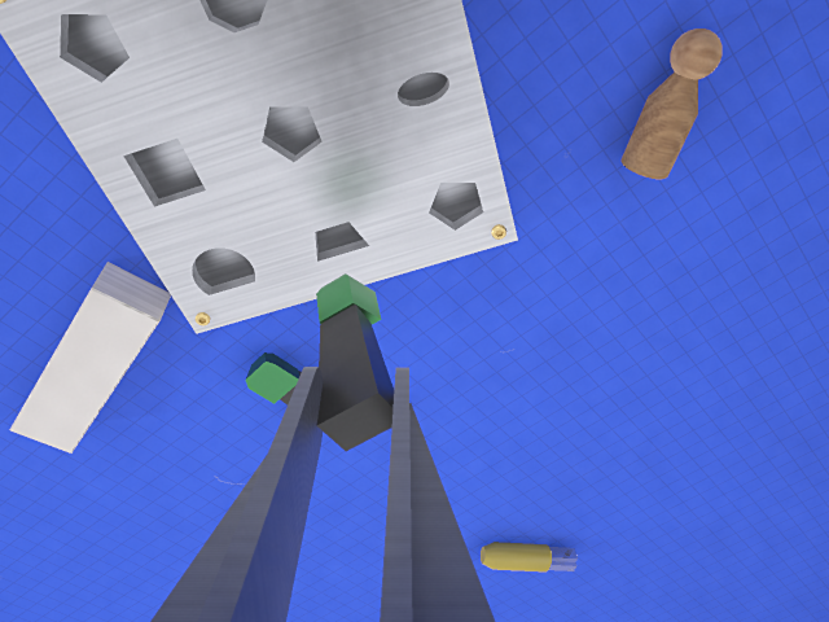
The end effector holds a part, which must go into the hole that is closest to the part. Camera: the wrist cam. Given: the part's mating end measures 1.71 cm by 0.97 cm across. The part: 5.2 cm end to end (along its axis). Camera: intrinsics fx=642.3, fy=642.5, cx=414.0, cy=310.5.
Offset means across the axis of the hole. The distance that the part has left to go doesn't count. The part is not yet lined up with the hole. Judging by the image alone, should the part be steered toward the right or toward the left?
Toward the left
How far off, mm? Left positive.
-2 mm
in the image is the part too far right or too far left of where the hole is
too far right
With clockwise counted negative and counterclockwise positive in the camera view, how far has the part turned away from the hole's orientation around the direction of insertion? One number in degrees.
+13°
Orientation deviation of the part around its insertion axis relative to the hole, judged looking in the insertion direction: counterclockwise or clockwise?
counterclockwise
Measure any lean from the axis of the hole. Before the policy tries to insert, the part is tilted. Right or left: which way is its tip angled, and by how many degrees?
Left, 7 degrees
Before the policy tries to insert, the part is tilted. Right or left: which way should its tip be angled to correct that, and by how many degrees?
Right, 7 degrees
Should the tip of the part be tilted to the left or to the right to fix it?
The tip should be tilted to the right.
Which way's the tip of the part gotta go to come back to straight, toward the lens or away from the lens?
Away
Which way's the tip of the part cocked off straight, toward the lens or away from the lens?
Toward
